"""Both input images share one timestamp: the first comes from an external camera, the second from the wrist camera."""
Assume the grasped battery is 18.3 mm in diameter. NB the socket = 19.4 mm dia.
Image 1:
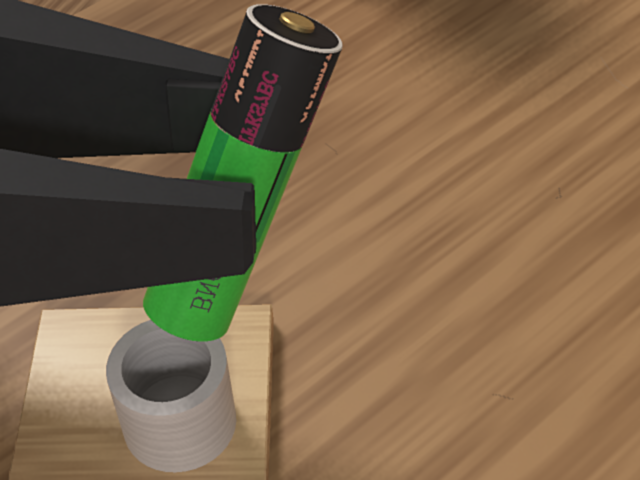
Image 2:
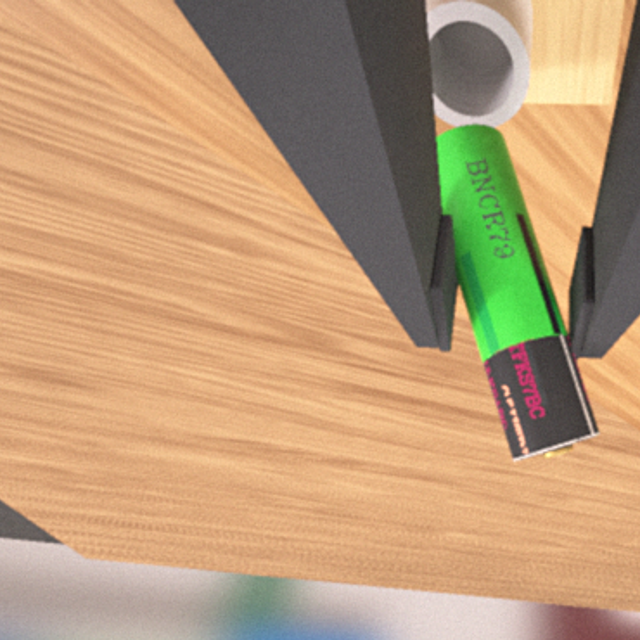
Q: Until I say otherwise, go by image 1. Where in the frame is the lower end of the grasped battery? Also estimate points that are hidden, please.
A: (185, 314)
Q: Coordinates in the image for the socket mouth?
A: (166, 364)
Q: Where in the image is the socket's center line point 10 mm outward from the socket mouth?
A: (159, 336)
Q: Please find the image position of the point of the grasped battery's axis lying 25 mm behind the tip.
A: (224, 212)
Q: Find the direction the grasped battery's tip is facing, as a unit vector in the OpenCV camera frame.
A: [-0.35, 0.82, 0.45]
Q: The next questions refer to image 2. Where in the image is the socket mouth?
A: (469, 72)
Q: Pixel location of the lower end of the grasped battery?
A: (463, 152)
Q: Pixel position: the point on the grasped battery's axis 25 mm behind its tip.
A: (498, 263)
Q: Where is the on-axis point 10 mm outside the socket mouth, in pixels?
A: (465, 99)
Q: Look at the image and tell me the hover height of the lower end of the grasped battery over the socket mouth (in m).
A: 0.0178
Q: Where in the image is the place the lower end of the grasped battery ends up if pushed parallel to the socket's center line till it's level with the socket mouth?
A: (470, 102)
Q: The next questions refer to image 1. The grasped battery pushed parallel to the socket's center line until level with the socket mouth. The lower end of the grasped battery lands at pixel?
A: (195, 365)
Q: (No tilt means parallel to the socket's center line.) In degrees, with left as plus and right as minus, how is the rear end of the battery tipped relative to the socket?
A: -27°
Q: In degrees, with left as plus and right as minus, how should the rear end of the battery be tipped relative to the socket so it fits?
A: +27°
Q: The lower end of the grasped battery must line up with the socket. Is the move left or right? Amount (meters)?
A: 0.0061 m left
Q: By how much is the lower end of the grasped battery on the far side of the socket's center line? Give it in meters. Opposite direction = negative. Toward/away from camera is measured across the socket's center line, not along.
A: -0.0021
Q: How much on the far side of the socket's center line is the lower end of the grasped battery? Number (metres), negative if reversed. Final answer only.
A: -0.0021
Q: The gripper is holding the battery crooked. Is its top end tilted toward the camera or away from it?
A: away
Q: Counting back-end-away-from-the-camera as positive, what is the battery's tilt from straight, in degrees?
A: 14 degrees
